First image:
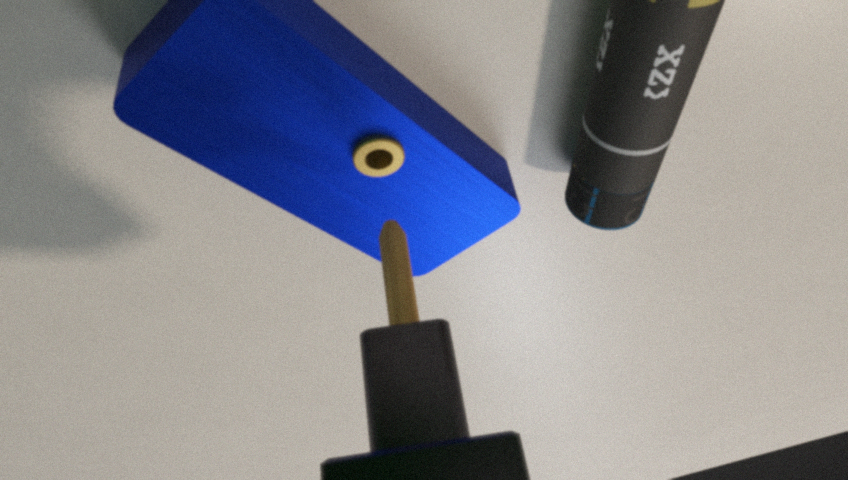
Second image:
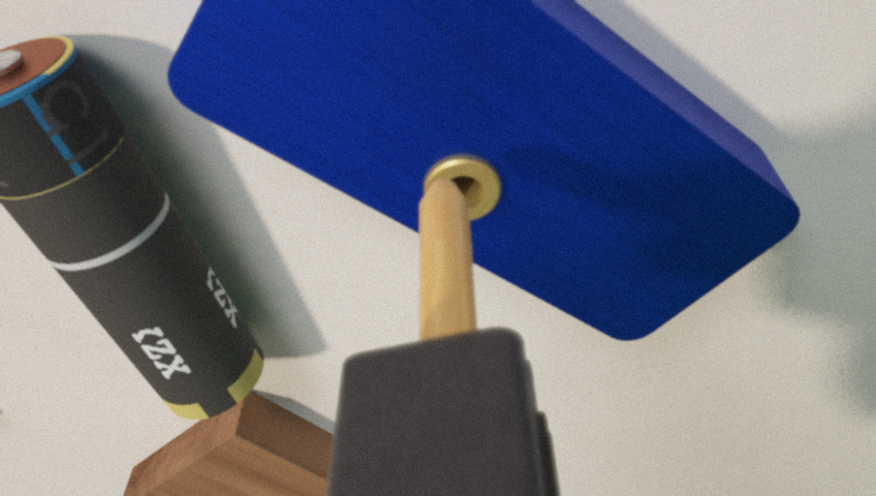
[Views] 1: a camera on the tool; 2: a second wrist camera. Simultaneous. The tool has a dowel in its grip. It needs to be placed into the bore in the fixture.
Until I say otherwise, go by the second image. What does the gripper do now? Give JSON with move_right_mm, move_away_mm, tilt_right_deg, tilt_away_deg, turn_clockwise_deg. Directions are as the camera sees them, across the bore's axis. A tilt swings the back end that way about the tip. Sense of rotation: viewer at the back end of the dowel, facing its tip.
{"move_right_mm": 2.6, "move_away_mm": 9.1, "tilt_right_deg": 0, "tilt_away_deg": -2, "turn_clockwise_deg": 0}
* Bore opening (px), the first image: (379, 159)
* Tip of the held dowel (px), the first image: (390, 224)
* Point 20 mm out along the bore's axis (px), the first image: (388, 229)
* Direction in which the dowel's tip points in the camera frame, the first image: [-0.14, -0.75, 0.64]
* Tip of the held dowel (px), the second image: (443, 189)
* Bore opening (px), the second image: (462, 193)
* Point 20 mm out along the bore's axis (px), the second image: (468, 289)
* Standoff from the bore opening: 11 mm
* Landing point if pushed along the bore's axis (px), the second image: (442, 141)
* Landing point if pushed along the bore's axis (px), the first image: (385, 188)
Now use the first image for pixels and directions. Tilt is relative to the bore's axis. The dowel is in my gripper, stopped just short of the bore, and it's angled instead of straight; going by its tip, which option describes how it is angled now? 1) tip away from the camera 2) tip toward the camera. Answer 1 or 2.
1
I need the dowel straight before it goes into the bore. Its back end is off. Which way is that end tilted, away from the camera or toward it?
Toward the camera.
